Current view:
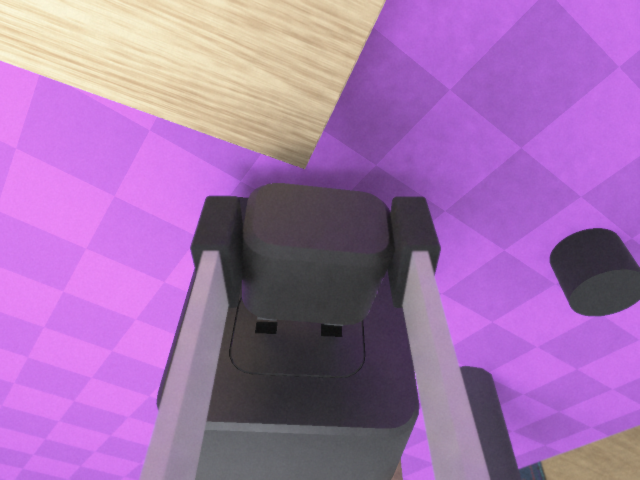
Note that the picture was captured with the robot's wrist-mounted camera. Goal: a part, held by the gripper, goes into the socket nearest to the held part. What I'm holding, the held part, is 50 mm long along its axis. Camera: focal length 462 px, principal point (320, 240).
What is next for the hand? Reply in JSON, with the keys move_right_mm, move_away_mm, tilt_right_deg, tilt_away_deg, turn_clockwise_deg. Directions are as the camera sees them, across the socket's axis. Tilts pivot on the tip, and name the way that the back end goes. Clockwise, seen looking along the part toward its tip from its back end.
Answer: {"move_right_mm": -0.4, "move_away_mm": -1.0, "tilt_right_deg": -5, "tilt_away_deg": 6, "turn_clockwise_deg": 1}

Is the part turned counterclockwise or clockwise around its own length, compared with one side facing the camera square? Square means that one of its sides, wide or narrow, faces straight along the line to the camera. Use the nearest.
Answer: Counterclockwise

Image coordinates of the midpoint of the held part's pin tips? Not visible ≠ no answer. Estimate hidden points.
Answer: (300, 318)

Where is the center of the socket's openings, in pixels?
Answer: (298, 329)

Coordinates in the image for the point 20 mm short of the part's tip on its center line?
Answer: (307, 284)

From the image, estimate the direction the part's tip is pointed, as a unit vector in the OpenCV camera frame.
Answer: [-0.14, 0.64, 0.76]

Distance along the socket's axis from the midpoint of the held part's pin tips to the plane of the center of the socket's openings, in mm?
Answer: 5 mm

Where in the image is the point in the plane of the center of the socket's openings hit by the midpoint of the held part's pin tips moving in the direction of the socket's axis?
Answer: (300, 326)

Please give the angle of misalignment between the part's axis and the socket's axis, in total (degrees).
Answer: 8
